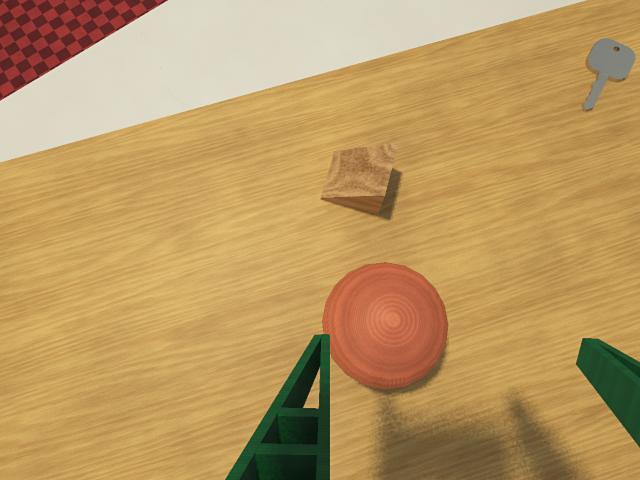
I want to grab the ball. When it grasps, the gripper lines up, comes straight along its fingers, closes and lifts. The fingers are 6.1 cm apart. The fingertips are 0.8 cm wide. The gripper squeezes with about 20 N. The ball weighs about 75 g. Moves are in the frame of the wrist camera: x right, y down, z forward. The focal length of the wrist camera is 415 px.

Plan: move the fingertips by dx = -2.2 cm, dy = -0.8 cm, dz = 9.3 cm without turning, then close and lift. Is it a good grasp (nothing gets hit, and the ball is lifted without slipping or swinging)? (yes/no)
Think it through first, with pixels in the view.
Open fingertips: [279, 278] and [409, 280]
Their height above the table: 5.2 cm
Way in: a finger hits the ball at [413, 298].
Answer: no
